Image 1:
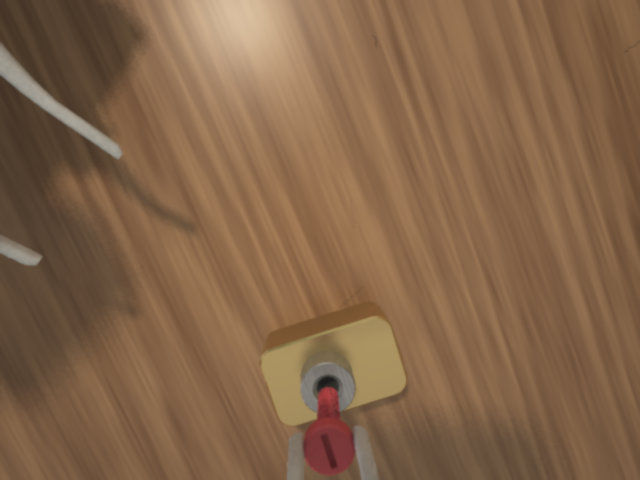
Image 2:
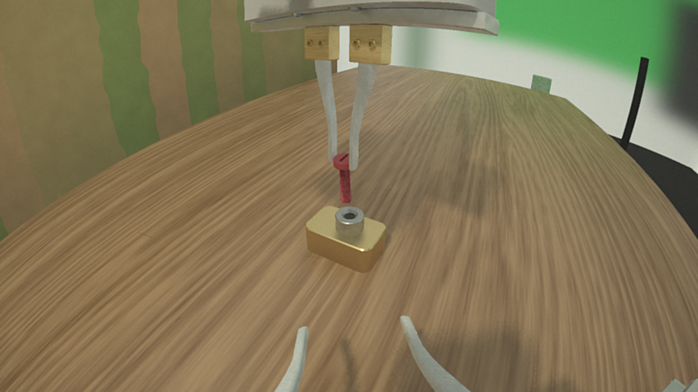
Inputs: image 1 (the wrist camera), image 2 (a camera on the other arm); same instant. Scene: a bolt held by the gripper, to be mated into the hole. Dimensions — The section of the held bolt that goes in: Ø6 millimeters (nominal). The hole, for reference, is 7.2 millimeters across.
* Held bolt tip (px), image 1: [328, 396]
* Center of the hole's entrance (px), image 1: [328, 389]
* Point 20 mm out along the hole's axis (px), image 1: [331, 425]
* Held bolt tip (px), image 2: [345, 200]
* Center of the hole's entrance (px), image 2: [349, 214]
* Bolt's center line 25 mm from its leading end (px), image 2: [344, 163]
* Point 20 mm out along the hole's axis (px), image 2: [349, 185]
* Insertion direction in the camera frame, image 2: [0.00, 0.84, 0.54]
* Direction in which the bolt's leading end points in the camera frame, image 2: [0.03, 0.79, 0.61]
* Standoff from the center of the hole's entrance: 12 mm
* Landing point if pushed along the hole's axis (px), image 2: [345, 217]
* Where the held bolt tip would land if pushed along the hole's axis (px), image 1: [326, 378]
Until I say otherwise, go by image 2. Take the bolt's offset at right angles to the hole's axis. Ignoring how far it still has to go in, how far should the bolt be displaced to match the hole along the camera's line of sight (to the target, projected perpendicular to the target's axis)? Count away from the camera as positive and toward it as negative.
+3 mm
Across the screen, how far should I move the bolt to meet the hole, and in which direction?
2 mm to the right
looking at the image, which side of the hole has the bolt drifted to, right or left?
left
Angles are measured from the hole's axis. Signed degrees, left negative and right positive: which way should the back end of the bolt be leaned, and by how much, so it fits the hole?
+2°
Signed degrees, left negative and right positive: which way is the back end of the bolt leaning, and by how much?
-2°
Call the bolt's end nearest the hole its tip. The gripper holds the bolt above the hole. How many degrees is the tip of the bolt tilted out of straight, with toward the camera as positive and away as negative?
-5°
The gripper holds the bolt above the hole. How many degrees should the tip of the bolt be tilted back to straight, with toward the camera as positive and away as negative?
+5°
